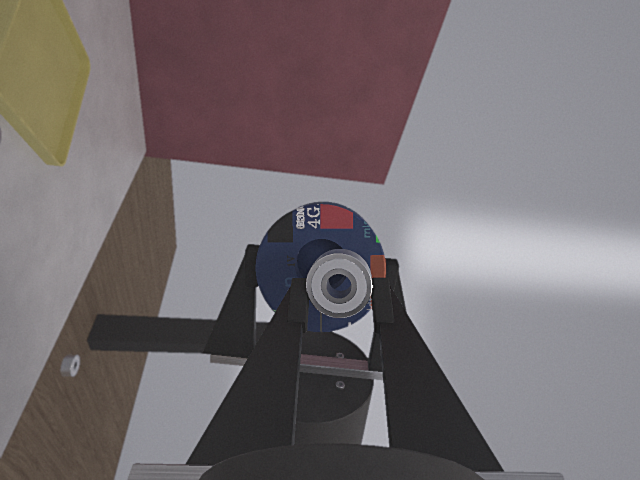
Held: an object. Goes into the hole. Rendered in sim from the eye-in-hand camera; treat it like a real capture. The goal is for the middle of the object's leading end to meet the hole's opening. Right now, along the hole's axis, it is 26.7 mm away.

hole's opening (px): (321, 265)
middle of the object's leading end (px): (340, 279)
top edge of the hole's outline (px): (321, 238)
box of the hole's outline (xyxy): [294, 239, 348, 291]
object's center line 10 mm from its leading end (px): (338, 285)
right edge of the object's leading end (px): (371, 280)
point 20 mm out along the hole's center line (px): (319, 275)
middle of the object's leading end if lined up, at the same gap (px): (318, 279)
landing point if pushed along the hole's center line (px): (340, 265)
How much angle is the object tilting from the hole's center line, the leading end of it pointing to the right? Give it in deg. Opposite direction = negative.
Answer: 3
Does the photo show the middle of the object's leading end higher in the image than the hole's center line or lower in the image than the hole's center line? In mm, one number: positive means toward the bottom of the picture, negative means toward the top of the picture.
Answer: -0.1
